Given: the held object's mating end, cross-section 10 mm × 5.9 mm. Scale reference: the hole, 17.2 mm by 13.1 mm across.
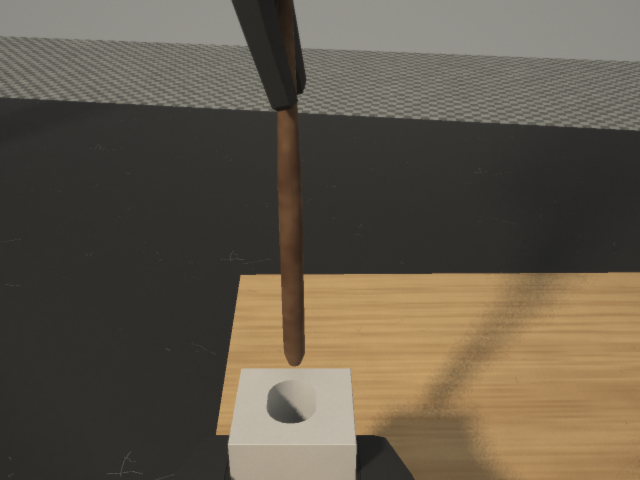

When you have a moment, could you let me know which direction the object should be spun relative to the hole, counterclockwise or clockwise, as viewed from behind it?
Clockwise

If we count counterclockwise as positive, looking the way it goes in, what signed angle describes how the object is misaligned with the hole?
6°

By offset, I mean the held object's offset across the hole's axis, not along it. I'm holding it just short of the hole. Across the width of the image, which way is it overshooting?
To the right.

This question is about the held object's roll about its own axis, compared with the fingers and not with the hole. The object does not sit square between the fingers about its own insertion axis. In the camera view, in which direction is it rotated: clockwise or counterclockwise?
Counterclockwise

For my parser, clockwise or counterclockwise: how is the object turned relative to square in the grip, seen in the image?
counterclockwise

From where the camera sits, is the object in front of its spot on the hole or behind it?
behind

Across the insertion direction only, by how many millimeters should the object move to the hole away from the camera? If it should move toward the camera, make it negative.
-16 mm
